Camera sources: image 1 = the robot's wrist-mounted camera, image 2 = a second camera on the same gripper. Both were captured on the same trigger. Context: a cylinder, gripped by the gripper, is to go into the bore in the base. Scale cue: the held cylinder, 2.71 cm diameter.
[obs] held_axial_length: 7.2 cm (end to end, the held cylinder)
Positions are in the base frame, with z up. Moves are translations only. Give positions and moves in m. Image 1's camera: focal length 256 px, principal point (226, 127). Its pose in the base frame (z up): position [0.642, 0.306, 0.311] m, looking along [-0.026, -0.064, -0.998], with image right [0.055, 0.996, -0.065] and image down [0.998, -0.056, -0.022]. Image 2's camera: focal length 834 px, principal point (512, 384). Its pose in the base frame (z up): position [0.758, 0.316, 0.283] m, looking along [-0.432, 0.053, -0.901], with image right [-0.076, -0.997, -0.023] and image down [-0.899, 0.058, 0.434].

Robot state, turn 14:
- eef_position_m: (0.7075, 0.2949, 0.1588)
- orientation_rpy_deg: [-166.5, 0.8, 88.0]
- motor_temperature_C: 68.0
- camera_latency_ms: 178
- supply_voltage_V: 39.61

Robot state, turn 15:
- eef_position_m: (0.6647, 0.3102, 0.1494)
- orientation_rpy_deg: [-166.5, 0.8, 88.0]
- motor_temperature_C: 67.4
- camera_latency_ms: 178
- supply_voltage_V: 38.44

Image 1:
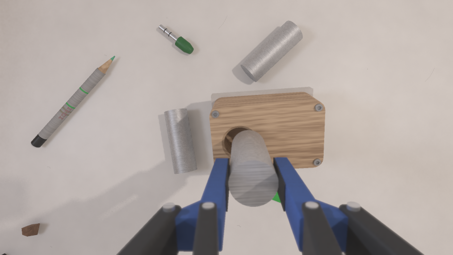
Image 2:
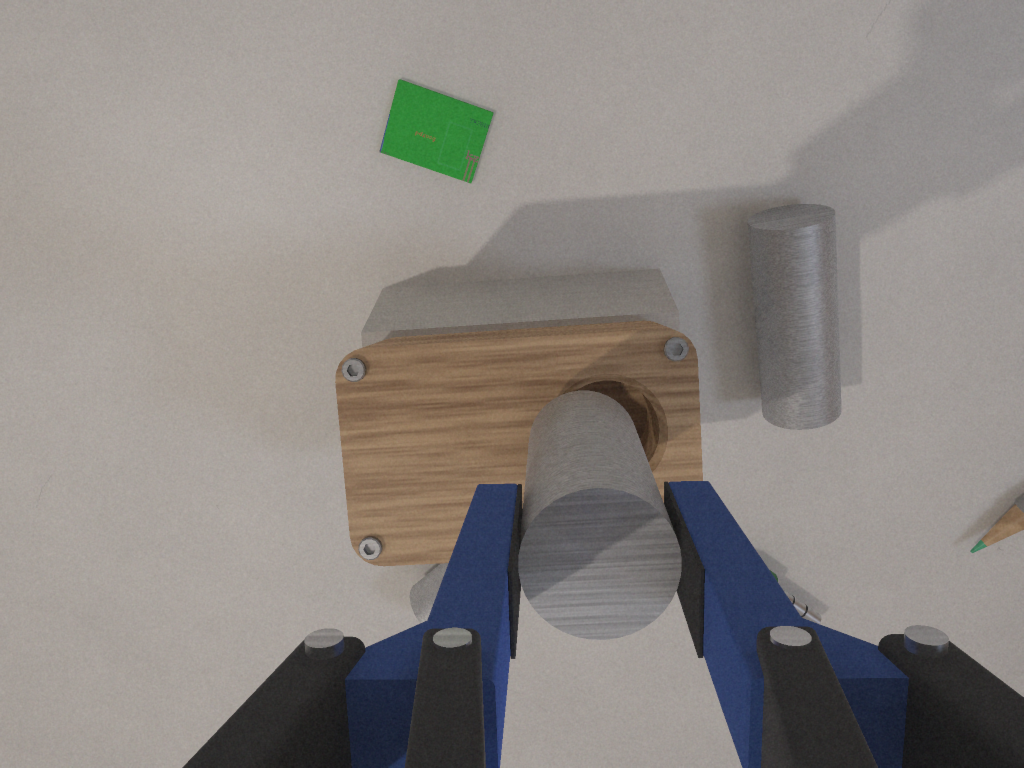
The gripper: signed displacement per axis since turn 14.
(-0.0428, 0.0153, -0.0094)

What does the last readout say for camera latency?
178 ms

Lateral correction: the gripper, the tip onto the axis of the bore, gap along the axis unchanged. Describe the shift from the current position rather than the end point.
(0.0005, -0.0067, -0.0002)
